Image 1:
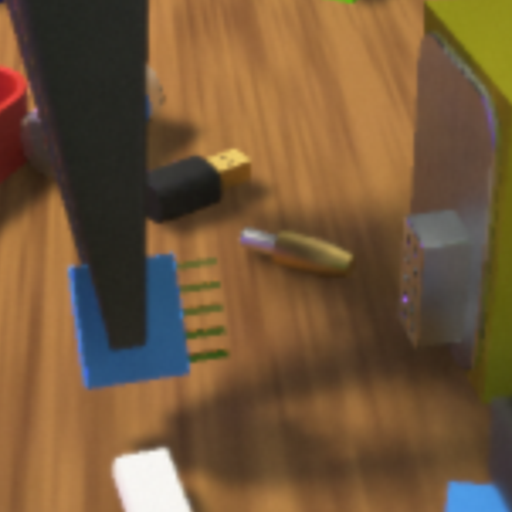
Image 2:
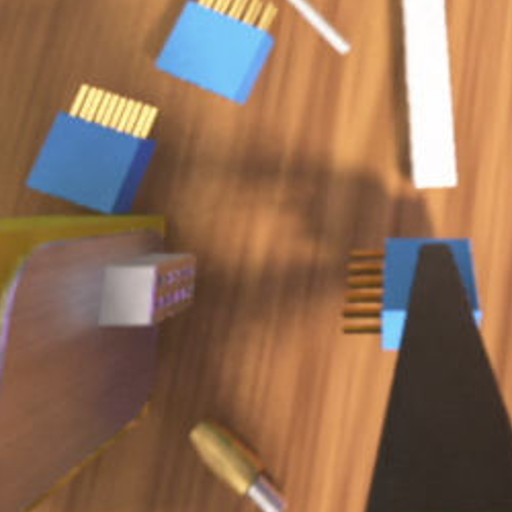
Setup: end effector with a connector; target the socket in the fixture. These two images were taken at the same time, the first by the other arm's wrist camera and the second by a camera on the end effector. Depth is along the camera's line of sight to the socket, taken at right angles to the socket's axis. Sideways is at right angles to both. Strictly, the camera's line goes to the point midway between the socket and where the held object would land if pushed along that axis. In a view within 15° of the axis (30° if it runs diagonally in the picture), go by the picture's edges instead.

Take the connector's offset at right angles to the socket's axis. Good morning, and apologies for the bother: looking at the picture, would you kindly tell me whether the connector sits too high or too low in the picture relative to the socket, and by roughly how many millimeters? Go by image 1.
Too high, by 1.0 mm
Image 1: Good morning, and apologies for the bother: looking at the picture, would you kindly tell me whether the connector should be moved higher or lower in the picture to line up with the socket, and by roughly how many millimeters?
Lower, by 1.0 mm
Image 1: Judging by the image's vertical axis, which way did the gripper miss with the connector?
Up
